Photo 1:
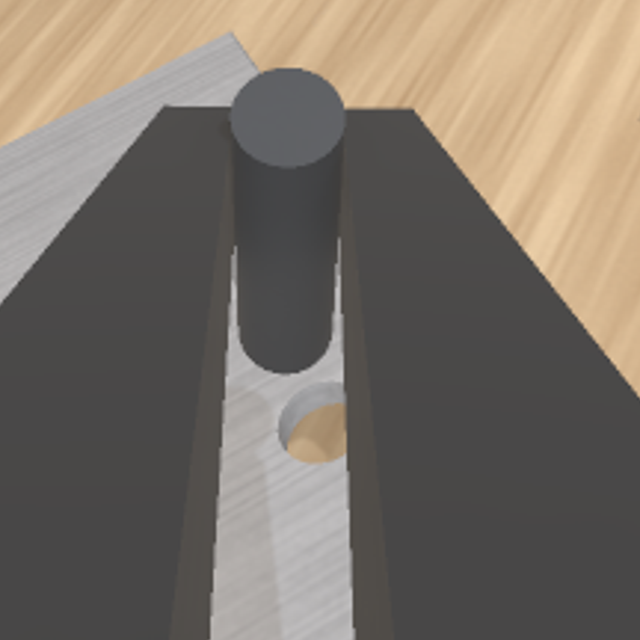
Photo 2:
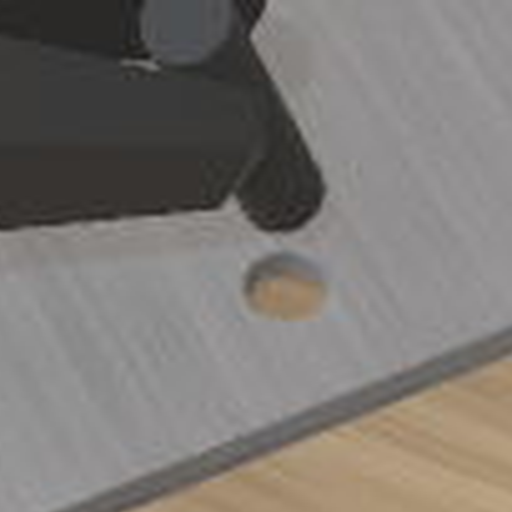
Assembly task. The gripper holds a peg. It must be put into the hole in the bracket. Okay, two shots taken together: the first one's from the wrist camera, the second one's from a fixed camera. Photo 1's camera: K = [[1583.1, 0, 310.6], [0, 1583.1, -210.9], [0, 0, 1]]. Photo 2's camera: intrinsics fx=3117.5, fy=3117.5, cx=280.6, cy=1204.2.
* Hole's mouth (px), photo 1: (322, 421)
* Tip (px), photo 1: (285, 327)
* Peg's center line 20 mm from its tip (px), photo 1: (286, 206)
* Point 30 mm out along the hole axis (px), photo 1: (228, 182)
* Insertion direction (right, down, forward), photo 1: [0.25, 0.82, 0.51]
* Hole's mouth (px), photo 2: (285, 285)
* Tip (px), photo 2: (283, 193)
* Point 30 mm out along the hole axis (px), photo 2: (283, 55)
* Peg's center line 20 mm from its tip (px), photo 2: (225, 90)
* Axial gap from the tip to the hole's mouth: 12.8 mm
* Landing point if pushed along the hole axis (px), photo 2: (284, 285)
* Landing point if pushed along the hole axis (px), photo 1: (322, 422)
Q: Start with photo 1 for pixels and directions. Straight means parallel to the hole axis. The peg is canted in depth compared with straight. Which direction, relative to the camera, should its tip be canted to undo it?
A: Toward the camera
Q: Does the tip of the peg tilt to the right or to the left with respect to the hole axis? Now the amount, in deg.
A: 10 deg left
